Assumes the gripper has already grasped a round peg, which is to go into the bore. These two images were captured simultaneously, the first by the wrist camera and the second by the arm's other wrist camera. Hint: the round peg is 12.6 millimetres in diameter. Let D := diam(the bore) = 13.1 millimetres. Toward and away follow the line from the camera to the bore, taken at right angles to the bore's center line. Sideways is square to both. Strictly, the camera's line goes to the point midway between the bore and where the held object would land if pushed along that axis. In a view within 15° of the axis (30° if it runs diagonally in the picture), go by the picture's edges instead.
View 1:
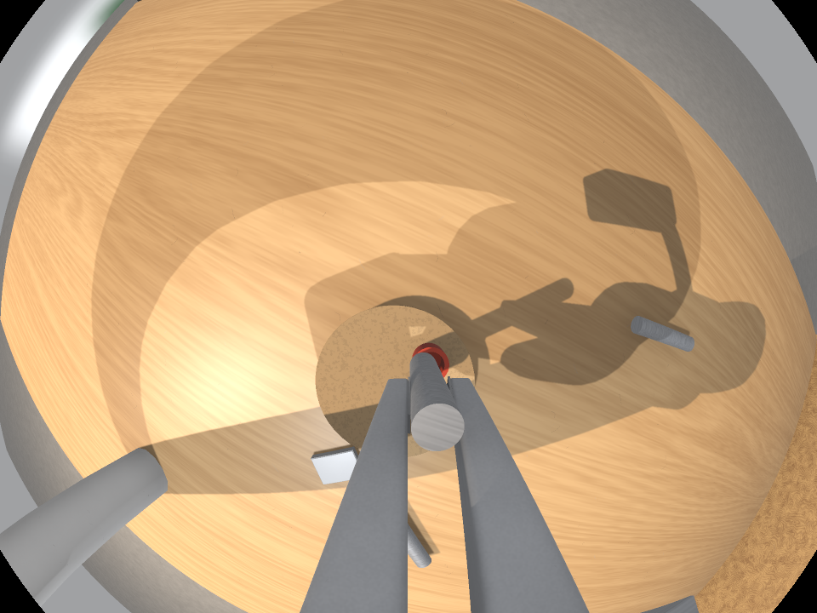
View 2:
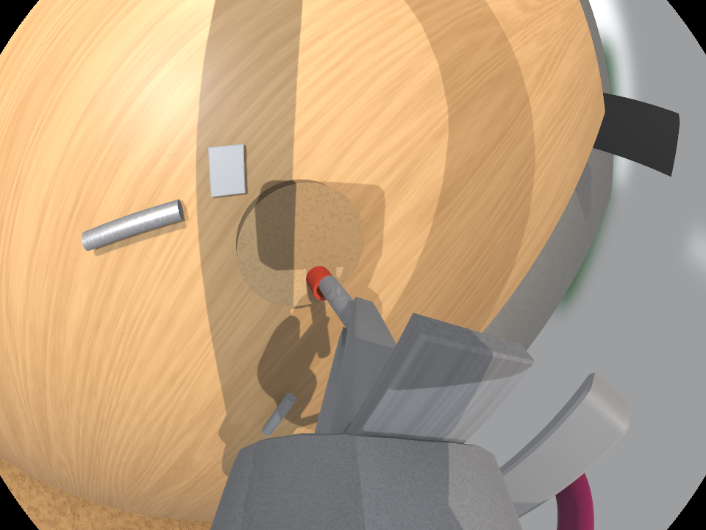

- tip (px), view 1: [423, 365]
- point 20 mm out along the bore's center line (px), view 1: [434, 375]
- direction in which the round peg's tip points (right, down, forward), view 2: [-0.44, -0.43, 0.79]

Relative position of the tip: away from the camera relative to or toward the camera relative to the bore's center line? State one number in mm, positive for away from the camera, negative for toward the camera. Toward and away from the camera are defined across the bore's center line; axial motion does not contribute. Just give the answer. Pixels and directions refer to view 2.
-2.4

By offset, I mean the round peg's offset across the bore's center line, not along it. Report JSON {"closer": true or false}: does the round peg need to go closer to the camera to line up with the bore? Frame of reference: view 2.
{"closer": false}
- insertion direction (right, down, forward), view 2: [-0.44, -0.43, 0.79]
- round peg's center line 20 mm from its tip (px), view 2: [340, 301]

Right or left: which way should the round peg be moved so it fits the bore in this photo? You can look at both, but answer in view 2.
left
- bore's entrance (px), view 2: [326, 289]
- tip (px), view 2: [327, 284]
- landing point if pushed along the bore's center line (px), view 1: [423, 365]
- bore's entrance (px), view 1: [430, 365]
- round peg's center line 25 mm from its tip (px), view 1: [426, 378]
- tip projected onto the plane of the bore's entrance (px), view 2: [327, 284]
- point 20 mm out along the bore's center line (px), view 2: [338, 306]
